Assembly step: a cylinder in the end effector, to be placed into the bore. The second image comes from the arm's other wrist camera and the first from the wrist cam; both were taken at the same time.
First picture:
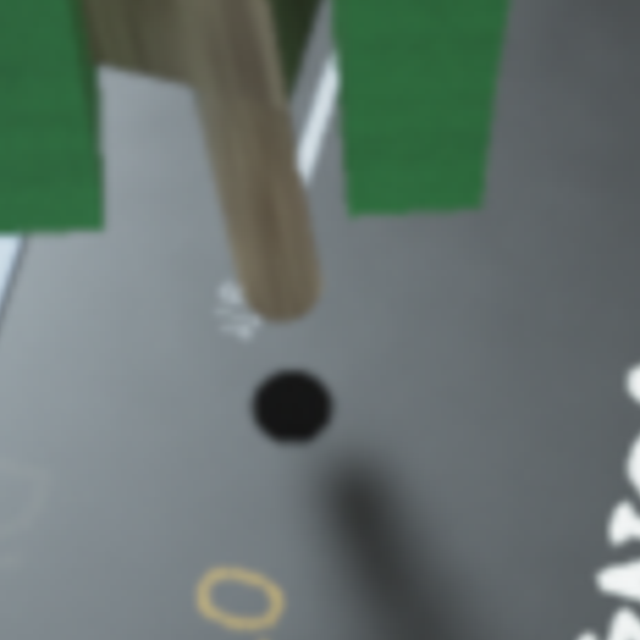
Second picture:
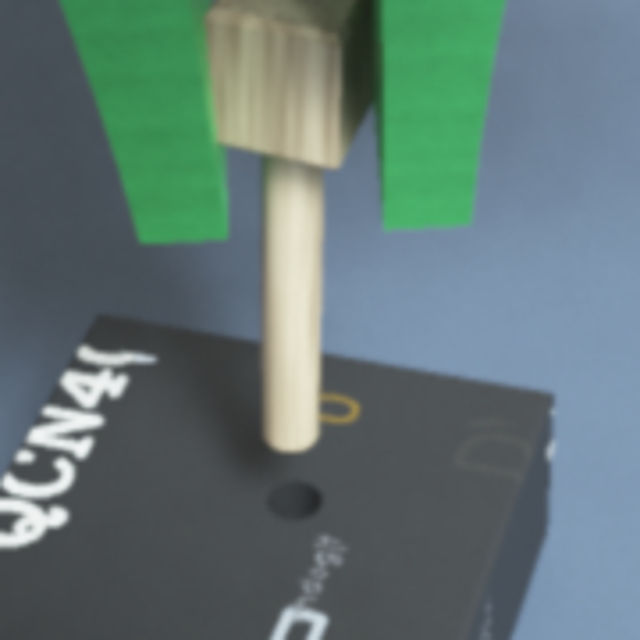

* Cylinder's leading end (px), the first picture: [281, 284]
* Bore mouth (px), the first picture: [292, 407]
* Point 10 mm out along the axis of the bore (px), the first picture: [288, 322]
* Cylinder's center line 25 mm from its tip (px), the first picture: [223, 17]
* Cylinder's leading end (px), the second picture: [290, 431]
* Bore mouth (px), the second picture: [294, 500]
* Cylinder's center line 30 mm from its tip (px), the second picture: [293, 72]
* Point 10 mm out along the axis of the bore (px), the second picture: [285, 404]
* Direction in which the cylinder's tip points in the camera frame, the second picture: [-0.06, 0.61, 0.79]
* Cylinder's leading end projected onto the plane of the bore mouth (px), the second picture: [298, 521]
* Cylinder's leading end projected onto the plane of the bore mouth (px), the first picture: [285, 365]
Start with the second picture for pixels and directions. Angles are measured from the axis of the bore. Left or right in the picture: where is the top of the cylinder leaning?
Right
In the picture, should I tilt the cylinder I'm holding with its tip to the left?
No
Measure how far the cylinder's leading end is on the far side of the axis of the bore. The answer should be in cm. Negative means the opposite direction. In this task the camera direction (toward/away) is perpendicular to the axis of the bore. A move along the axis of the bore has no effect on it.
-0.24
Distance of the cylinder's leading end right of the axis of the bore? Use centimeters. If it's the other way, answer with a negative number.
0.01
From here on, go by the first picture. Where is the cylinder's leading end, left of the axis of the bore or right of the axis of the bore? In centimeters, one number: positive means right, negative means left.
-0.03
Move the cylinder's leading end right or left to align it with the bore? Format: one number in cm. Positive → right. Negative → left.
0.03
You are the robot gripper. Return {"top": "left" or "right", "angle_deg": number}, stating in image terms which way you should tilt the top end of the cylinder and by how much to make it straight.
{"top": "right", "angle_deg": 4}
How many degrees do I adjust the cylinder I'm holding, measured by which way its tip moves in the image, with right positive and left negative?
-4°
